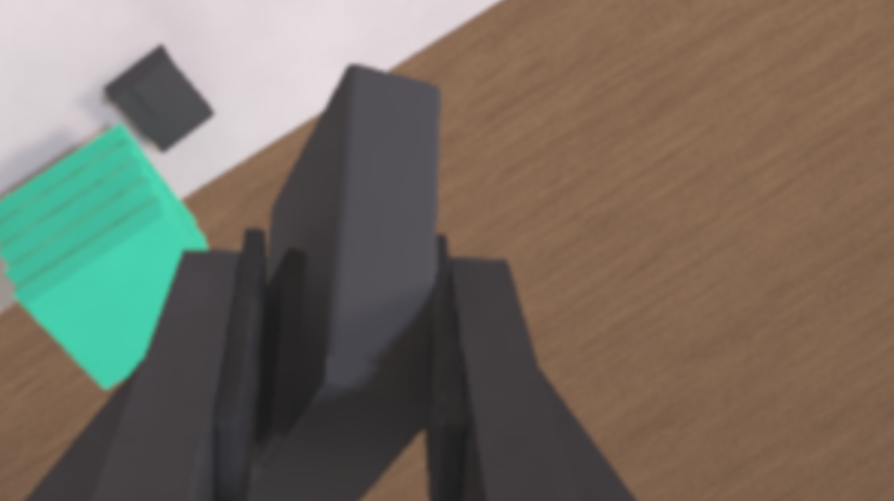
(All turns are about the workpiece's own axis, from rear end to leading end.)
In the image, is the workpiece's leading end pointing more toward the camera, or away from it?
away

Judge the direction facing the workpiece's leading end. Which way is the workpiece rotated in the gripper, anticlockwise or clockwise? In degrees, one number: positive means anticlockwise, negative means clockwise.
18.0
